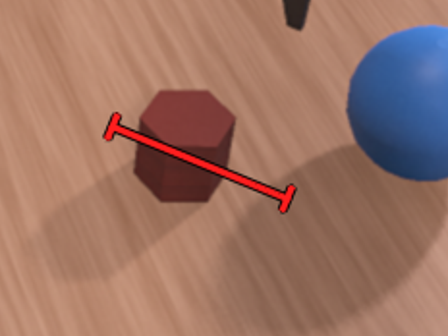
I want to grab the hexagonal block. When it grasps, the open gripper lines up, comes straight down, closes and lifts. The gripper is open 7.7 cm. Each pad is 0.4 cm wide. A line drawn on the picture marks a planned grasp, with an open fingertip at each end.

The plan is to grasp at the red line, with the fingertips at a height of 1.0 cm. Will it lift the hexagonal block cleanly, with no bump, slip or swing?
Yes.
